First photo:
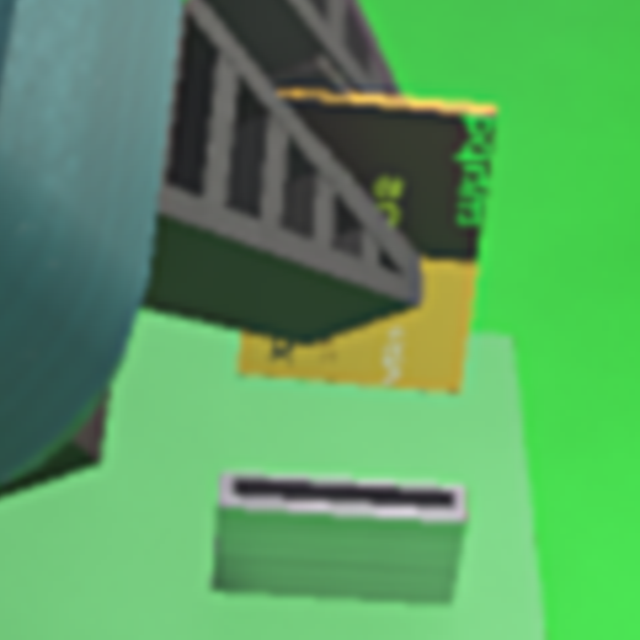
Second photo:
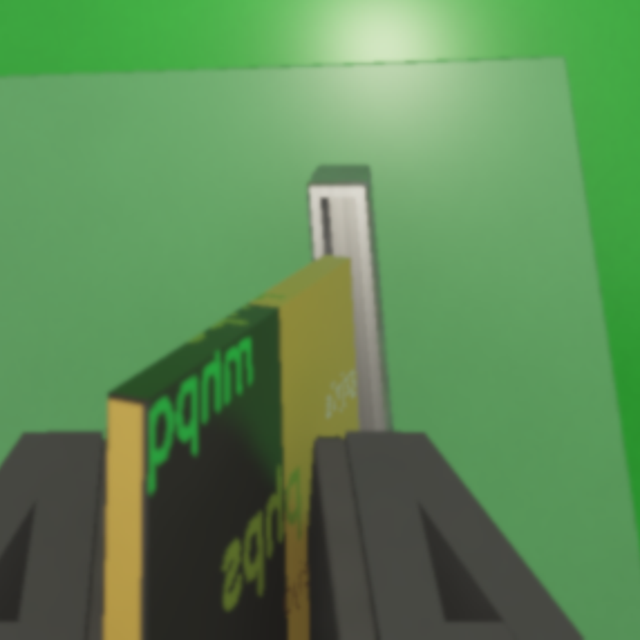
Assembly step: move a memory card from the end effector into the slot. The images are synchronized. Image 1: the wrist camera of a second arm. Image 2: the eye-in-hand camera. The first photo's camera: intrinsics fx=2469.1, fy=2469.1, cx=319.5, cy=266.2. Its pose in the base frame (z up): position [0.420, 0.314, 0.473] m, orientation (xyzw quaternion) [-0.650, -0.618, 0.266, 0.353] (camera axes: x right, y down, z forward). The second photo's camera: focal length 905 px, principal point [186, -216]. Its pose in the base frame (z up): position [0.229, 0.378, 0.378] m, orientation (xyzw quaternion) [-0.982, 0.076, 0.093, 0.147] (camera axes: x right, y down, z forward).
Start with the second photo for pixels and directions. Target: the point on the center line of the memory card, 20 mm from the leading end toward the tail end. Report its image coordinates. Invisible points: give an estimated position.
[235, 585]

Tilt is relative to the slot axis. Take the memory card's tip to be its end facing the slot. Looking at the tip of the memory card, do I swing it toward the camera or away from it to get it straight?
Away

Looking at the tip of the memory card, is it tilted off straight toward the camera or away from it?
Toward

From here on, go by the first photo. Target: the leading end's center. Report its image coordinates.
[348, 381]

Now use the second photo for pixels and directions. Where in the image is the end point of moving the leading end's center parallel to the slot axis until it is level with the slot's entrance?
[353, 365]

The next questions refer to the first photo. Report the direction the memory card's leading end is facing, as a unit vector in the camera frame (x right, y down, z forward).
[-0.09, 0.91, 0.40]

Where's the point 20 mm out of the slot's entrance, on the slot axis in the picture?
[362, 355]

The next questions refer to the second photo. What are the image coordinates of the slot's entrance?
[349, 351]

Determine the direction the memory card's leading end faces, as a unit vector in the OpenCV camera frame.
[0.44, 0.25, 0.86]

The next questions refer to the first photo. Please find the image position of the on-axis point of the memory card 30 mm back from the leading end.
[377, 118]

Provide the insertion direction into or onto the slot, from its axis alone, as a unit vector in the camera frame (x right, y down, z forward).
[-0.09, 0.79, 0.61]

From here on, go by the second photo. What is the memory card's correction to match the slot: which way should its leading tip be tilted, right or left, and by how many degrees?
Left, 14 degrees

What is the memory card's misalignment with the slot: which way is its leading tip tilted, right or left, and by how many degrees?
Right, 14 degrees

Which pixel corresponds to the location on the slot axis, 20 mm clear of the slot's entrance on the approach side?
[339, 443]

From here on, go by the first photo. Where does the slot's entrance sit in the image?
[344, 493]

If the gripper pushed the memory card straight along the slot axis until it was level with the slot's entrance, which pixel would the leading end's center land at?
[334, 494]

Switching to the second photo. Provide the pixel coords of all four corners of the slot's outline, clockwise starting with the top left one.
[319, 196], [355, 196], [382, 521], [343, 519]

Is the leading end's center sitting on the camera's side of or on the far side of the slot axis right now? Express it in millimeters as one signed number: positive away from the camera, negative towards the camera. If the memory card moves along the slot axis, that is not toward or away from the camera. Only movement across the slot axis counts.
+1.0

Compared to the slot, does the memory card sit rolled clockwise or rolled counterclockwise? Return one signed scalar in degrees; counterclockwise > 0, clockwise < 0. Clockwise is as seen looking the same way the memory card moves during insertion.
-2

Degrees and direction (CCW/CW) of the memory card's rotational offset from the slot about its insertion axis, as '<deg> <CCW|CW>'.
2 CW

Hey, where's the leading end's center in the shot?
[346, 441]

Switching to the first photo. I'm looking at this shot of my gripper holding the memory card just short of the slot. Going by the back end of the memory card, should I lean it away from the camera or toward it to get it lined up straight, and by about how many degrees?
Toward the camera, 14°
